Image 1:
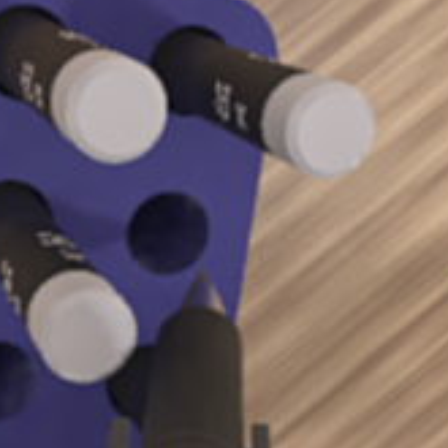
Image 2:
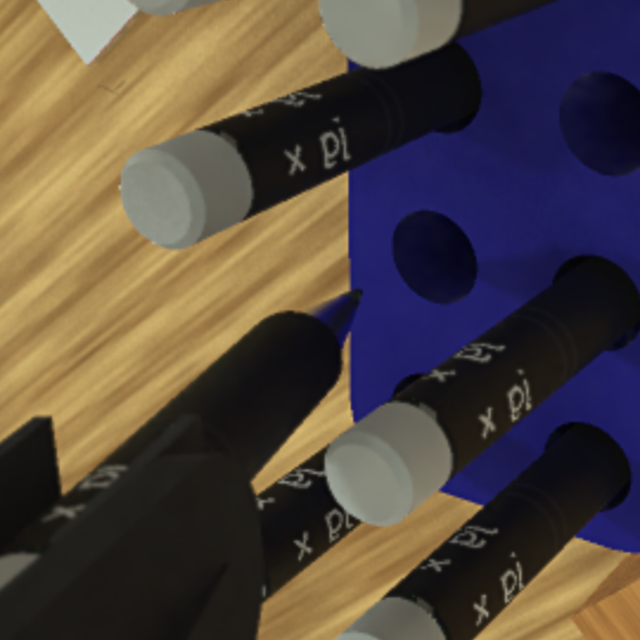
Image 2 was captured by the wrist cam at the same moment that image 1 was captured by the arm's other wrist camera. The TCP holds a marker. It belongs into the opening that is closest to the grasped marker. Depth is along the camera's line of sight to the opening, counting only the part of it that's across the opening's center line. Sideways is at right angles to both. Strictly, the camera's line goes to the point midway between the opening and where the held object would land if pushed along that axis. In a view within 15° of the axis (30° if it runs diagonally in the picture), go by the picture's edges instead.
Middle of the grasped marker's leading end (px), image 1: (202, 272)
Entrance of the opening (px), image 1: (168, 233)
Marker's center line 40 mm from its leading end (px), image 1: (195, 406)
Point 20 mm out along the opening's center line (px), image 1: (211, 270)
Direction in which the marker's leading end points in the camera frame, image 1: [0.04, -0.42, 0.91]
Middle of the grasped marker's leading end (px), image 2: (358, 292)
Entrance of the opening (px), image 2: (434, 257)
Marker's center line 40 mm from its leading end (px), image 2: (241, 410)
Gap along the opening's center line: 16.6 mm
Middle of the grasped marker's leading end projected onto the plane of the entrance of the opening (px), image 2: (433, 248)
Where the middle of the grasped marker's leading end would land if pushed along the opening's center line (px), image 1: (168, 241)

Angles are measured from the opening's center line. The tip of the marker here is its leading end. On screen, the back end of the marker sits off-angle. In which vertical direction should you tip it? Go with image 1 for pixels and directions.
Up

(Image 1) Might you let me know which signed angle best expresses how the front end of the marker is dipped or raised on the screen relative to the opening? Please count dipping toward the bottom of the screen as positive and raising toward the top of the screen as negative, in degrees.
-5°

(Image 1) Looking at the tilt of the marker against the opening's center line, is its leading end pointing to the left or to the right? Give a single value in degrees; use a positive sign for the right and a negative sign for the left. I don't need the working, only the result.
21

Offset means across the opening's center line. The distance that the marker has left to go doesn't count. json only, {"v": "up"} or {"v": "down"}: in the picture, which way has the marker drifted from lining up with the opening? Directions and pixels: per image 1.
{"v": "down"}
